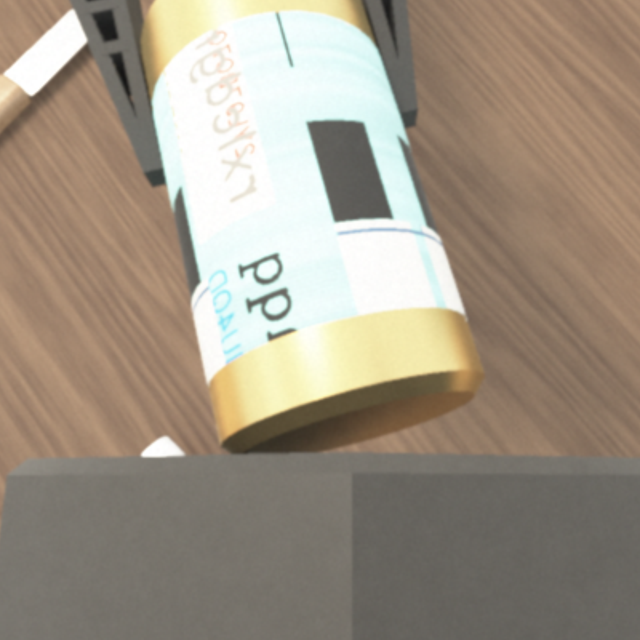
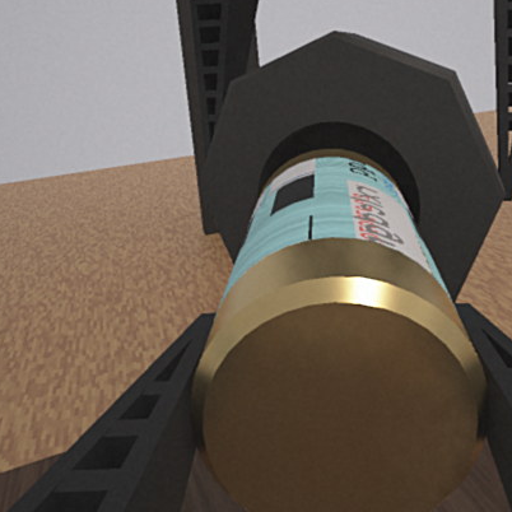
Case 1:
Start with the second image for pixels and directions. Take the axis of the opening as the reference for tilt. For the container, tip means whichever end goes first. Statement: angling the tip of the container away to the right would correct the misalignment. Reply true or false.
true
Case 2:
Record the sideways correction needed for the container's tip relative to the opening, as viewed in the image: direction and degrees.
Right, 15°
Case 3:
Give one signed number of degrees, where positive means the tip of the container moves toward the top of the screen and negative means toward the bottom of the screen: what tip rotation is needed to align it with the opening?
-3
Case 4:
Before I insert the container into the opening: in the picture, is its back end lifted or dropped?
Dropped
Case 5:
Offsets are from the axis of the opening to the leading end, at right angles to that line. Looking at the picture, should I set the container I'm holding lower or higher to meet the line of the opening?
higher
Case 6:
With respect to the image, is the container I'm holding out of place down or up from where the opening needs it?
down
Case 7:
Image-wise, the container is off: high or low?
Low
